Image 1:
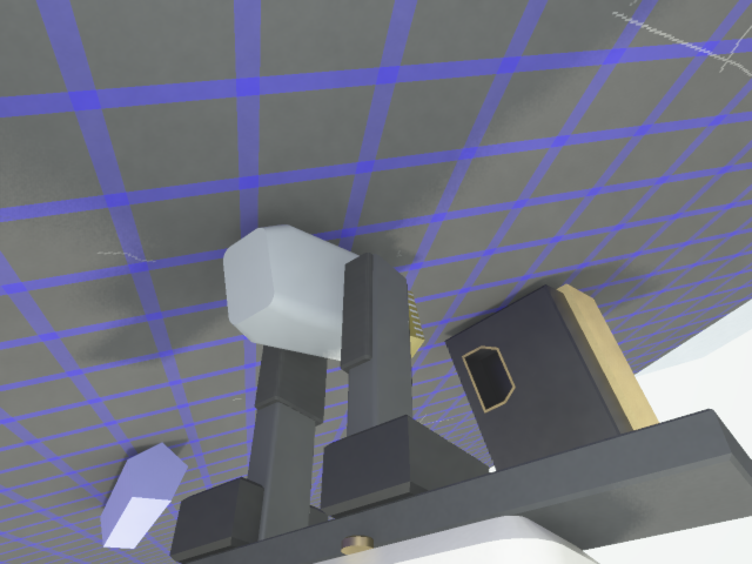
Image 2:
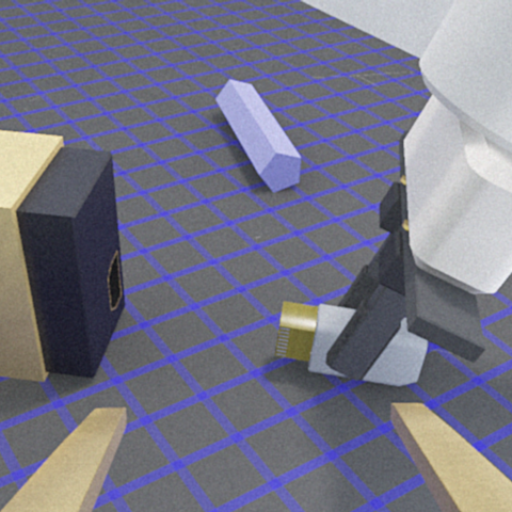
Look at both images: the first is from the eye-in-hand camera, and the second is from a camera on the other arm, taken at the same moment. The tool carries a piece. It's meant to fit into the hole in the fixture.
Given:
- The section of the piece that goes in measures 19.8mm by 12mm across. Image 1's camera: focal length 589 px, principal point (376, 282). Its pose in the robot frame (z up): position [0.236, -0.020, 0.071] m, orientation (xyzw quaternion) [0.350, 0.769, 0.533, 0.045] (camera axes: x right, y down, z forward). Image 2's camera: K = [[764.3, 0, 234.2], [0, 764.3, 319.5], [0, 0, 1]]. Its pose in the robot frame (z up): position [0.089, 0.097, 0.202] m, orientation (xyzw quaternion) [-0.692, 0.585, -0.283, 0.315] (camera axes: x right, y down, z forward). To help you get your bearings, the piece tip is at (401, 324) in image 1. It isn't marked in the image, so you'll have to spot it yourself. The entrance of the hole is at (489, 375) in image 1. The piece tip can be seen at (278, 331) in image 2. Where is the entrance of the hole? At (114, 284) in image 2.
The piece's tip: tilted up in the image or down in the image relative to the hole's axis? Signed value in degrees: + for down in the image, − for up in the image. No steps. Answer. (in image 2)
-3
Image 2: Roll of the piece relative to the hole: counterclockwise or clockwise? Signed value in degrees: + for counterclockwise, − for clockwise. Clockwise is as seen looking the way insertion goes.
-5
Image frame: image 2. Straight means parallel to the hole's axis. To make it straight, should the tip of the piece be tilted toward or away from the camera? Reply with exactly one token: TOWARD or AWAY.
AWAY
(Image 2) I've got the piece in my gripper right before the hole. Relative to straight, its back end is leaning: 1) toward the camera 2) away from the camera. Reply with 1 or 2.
2
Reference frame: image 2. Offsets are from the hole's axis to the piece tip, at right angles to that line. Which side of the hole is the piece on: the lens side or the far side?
the lens side
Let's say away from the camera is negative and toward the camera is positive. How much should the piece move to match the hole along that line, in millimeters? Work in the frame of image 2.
-2 mm
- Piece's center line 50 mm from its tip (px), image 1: (259, 279)
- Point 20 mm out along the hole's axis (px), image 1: (463, 372)
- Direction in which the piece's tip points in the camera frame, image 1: [0.60, 0.24, 0.76]
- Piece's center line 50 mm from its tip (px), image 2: (411, 353)
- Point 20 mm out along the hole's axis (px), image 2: (165, 289)
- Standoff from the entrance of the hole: 65 mm
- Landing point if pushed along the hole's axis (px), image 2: (109, 311)
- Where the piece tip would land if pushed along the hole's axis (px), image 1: (502, 348)
